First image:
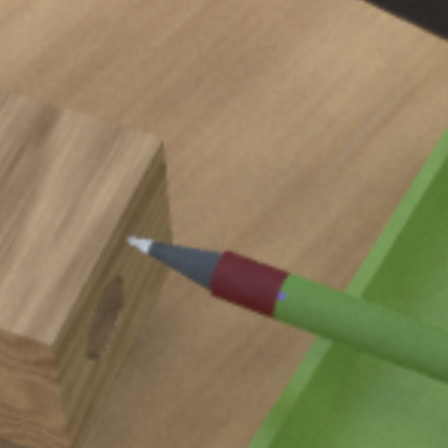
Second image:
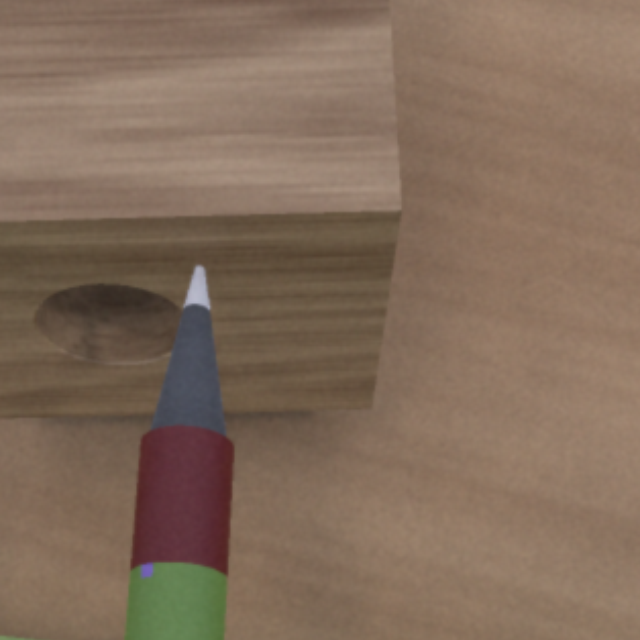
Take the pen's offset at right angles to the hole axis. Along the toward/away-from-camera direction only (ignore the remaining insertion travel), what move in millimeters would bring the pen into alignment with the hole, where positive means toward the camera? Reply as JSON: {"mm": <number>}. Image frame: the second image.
{"mm": -11}
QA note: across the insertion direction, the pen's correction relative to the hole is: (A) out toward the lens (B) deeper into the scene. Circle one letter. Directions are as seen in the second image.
B
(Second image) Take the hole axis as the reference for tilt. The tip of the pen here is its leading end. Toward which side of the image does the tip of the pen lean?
Right
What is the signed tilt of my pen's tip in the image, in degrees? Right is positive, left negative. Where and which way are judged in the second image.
3°
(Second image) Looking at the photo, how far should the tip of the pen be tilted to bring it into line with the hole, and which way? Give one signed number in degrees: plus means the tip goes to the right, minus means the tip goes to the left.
-3°
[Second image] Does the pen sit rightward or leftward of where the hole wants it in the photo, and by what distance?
Rightward, 7 mm
